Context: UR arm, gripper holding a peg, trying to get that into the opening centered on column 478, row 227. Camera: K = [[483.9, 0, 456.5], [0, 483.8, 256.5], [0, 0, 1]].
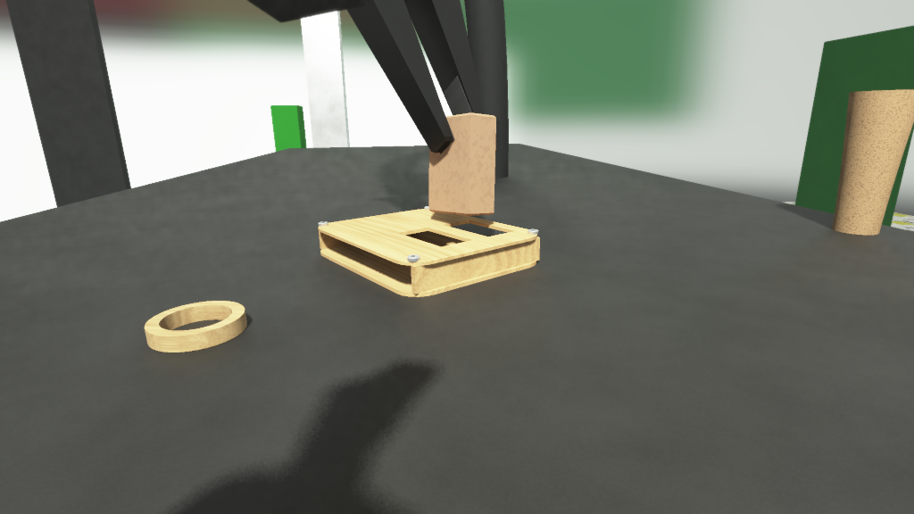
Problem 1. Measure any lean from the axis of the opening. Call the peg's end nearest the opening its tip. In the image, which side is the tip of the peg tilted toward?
Left

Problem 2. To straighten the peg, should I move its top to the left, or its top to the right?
Top to the left

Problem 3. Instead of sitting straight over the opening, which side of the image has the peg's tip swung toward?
Left

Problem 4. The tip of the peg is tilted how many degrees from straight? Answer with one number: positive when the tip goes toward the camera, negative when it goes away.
+7°

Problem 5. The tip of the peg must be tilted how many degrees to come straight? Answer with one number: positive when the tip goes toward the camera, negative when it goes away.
-7°

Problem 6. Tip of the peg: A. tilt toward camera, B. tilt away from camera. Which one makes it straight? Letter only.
B

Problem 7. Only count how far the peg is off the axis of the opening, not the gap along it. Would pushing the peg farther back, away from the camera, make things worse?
Yes

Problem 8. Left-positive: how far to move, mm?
-11 mm
